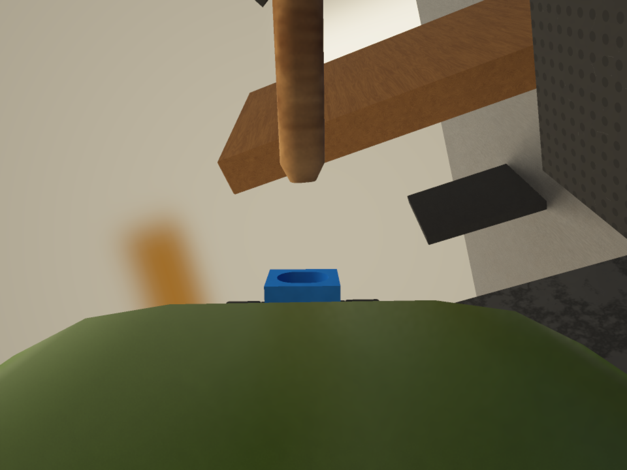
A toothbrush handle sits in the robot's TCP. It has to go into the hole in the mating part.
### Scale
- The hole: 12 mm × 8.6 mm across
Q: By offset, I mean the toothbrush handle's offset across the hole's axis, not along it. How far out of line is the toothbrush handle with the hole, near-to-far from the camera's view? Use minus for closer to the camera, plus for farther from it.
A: +2 mm

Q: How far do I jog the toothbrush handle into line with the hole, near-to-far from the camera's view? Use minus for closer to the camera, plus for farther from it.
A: -2 mm

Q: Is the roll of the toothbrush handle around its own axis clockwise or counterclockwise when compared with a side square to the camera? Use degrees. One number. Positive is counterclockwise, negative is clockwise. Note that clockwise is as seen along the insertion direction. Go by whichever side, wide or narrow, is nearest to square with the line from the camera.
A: 16

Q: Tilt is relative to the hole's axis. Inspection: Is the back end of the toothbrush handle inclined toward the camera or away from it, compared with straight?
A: The back end is inclined 9° toward the camera.

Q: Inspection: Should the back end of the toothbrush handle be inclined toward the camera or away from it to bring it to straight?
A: The back end should be inclined 9° away from the camera.

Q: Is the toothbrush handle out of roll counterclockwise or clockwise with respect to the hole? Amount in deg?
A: 17° counterclockwise

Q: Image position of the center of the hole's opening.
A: (302, 277)

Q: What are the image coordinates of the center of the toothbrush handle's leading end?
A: (303, 180)

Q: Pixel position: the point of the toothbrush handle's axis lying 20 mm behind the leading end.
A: (300, 86)

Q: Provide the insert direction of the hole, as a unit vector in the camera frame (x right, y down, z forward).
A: [0.01, 0.98, 0.20]

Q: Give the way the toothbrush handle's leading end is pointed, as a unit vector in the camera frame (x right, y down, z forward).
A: [0.02, 0.94, 0.35]

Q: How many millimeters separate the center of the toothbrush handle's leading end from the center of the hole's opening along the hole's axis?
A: 22 mm

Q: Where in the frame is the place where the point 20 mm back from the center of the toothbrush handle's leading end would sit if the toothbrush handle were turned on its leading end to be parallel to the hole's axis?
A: (302, 87)

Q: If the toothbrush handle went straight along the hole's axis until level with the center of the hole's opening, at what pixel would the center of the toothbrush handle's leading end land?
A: (304, 274)

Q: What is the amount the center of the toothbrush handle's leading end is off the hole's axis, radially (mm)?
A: 2
